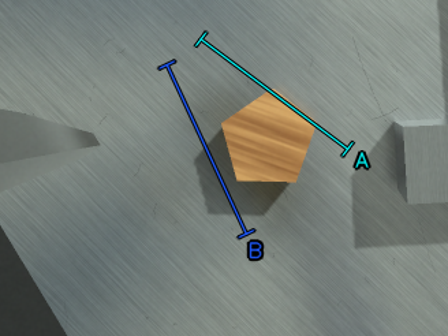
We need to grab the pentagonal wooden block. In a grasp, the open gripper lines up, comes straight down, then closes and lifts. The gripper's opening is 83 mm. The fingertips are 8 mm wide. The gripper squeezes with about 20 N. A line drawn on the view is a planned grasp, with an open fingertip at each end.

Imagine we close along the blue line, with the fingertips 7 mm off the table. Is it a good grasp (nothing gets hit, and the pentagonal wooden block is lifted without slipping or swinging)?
No
